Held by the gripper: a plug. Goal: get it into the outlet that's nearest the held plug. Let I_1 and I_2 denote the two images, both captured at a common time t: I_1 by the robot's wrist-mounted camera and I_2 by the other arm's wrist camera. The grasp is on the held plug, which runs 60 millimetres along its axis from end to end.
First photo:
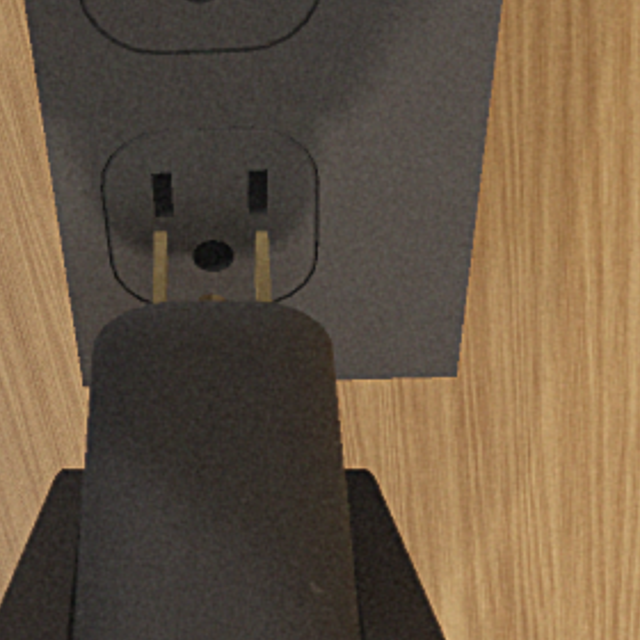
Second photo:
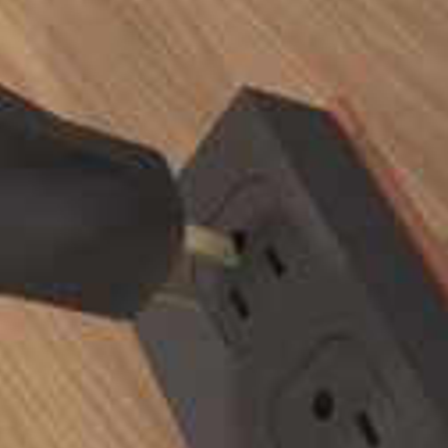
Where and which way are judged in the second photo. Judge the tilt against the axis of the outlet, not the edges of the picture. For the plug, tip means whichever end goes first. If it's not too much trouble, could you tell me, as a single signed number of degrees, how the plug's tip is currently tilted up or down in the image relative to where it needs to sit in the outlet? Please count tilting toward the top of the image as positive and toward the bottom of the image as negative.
-4°

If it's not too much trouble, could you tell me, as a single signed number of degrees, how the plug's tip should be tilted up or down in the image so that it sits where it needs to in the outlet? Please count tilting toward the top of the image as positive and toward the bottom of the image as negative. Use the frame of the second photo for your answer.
+4°

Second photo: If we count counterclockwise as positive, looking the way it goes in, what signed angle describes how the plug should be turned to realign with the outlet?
2°

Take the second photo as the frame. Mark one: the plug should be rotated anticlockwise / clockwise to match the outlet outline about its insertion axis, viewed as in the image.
anticlockwise

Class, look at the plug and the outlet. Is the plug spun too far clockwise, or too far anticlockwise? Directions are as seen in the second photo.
clockwise

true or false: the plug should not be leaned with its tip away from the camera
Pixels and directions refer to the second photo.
false

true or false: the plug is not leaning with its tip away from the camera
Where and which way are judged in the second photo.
true
